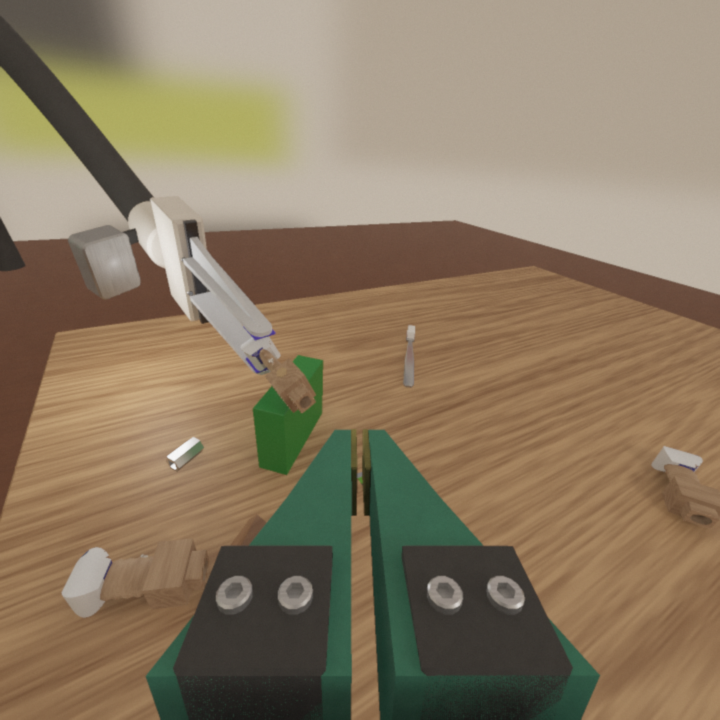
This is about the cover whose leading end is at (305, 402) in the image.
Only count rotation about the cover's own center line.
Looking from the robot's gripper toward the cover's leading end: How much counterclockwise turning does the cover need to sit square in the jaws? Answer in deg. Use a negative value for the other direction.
+24

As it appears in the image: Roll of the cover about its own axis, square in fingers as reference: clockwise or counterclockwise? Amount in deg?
counterclockwise, 24°

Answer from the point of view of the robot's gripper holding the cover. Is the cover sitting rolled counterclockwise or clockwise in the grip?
clockwise
